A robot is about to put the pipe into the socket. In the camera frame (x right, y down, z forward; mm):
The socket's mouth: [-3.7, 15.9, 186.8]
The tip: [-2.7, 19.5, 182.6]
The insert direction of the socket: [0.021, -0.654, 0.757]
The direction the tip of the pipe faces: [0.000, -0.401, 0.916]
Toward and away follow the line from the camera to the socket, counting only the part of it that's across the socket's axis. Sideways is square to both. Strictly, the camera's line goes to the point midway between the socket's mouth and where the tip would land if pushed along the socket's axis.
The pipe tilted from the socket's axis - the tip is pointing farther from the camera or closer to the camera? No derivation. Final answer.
Farther
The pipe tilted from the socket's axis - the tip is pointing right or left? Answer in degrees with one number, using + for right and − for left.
0
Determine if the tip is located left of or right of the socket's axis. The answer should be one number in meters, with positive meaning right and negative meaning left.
0.001
